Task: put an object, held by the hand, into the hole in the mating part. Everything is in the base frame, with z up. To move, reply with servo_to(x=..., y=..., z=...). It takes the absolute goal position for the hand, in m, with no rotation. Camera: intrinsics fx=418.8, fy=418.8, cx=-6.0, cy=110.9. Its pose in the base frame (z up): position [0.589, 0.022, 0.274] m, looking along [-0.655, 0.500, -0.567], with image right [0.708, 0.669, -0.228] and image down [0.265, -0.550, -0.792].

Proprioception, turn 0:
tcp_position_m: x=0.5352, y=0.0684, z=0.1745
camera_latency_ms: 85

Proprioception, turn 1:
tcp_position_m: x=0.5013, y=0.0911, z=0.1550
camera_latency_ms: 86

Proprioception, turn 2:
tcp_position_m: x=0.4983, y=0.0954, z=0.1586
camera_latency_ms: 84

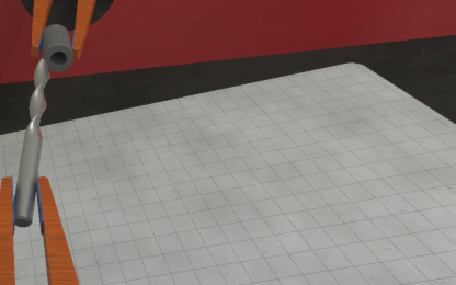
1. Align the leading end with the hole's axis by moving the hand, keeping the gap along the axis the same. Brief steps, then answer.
Now at x=0.4983, y=0.0954, z=0.1586
Move by x=0.0057, y=0.0049, z=0.0013
x: 0.4983 + 0.0057 = 0.5040
y: 0.0954 + 0.0049 = 0.1003
z: 0.1586 + 0.0013 = 0.1599
=> servo_to(x=0.5040, y=0.1003, z=0.1599)

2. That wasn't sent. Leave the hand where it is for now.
servo_to(x=0.4983, y=0.0954, z=0.1586)

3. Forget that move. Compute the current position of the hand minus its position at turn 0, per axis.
x=-0.0369, y=0.0270, z=-0.0159
